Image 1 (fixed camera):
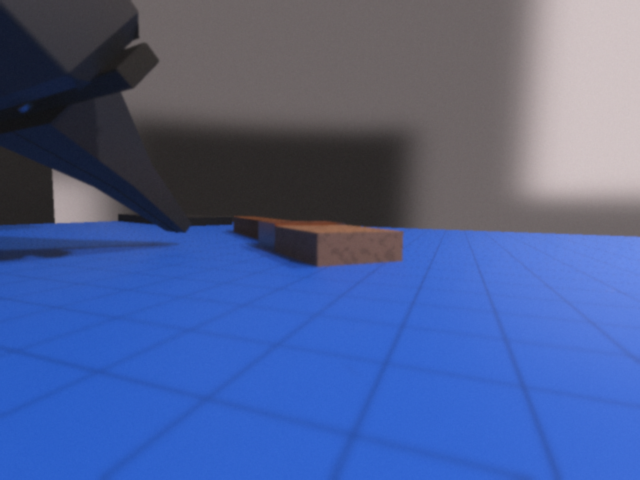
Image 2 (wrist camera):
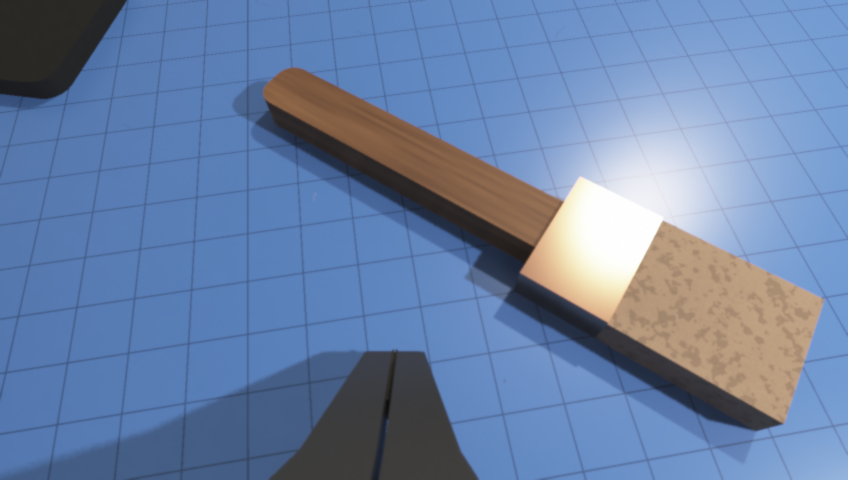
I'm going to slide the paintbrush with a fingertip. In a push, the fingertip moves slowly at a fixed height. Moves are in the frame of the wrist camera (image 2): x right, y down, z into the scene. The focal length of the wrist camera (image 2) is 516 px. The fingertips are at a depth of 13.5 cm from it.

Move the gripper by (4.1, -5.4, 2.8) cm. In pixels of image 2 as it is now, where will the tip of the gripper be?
(530, 168)

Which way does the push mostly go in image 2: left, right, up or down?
up

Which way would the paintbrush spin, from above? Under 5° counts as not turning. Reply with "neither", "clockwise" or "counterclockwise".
clockwise
